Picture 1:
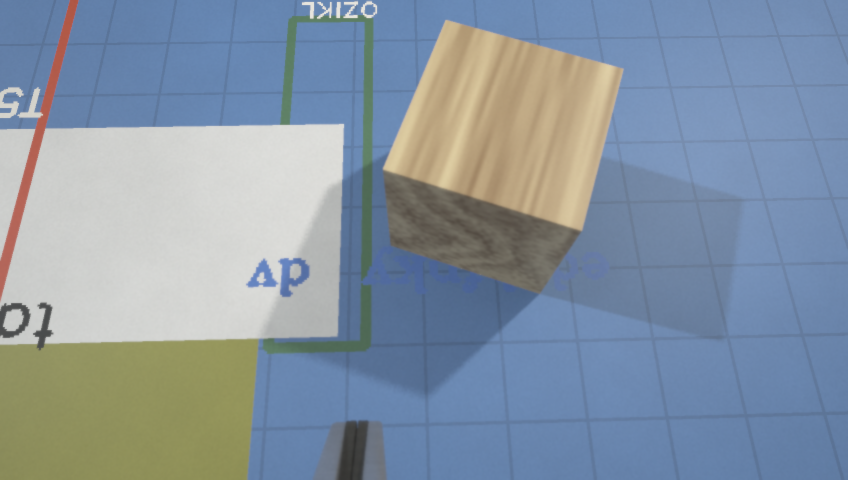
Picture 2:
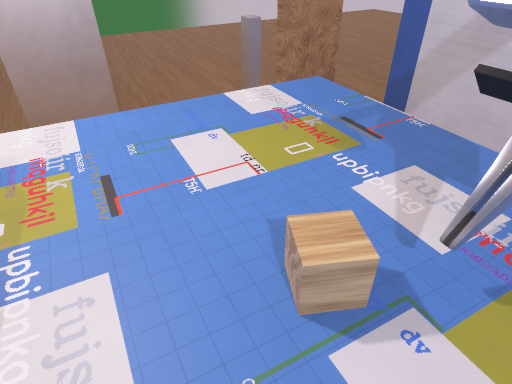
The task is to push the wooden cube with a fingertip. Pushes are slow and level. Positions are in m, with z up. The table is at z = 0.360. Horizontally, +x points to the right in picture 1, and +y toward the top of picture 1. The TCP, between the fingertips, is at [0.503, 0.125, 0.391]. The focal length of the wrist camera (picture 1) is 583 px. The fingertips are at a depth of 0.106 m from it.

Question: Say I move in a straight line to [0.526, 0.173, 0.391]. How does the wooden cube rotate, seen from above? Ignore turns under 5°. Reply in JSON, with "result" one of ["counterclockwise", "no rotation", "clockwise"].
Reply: {"result": "no rotation"}

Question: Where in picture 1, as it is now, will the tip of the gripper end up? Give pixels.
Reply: [477, 192]
